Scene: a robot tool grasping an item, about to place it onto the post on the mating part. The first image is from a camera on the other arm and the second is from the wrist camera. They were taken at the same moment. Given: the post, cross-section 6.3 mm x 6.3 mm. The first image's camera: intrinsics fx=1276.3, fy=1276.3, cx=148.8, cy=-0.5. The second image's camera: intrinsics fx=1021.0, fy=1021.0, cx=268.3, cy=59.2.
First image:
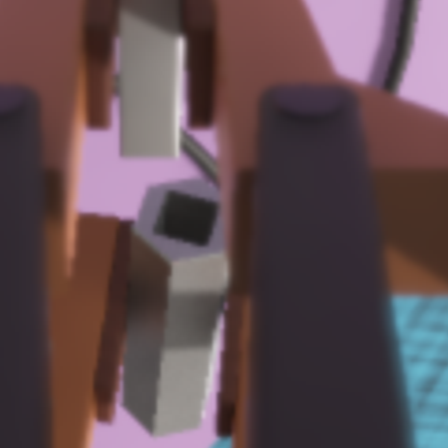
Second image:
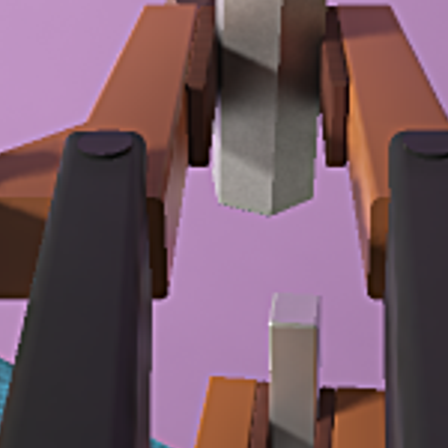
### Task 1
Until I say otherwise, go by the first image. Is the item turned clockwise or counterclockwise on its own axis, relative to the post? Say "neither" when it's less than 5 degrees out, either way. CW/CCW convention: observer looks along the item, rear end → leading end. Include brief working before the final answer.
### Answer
Across its leading end, its midline runs from [139, 205] to [234, 230]
Matched to the post, that would run from [137, 216] to [235, 219]
So it's rolled about 16° counterclockwise
=> Counterclockwise

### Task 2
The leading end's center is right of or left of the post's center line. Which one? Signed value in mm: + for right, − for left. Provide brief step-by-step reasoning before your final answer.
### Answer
Leading end at [186, 218], post at [149, 138]
Gap along the axis ≈ 16.8 mm
Pushed straight on, it lands at [189, 120]
Its miss has a component of 40.3 px right
Scale that way ≈ 9.2 px/mm
Offset = 40.3 / 9.2 = 4.4 mm
=> 4.4

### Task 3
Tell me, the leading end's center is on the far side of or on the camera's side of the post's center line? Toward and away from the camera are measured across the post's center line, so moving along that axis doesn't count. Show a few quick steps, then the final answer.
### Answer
The first image: leading end at [186, 218], post at [149, 138]
The second image: leading end at [261, 188], post at [295, 308]
Let g be the gap along the axis, d the offset away from the first image's camera, and s the offset to the right in the first image
s ≈ 4.4 mm
In the first image it looks 9.3 mm out along the axis: 0.67 g - 0.74 d + 0.02 s = 9.3
In the second image it looks 14.5 mm out along the axis: 0.74 g + 0.67 d + 0.05 s = 14.5
Solving: g = 16.8 mm, d = 2.8 mm
=> Far side

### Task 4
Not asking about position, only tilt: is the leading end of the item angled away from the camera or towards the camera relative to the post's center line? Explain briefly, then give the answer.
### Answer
Leading end at [186, 218]
30 mm back along its center line: [171, 348]
If it were straight, that would be at [182, 360]
The difference has a component of 12.2 px away from the camera
At about 6.48 px/mm, that's 12.2 / 6.48 = 1.9 mm
Its rear end leans asin(1.9 / 30) = 4° that way, so its leading end points towards the camera
=> Towards
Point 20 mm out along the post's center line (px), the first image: [149, 253]
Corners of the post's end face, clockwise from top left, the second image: [276, 292], [318, 295], [314, 324], [272, 321]
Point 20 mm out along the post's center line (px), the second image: [295, 181]
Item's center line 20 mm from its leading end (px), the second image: [268, 41]
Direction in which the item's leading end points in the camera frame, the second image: [-0.04, 0.90, 0.42]
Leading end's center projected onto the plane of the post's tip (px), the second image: [263, 291]
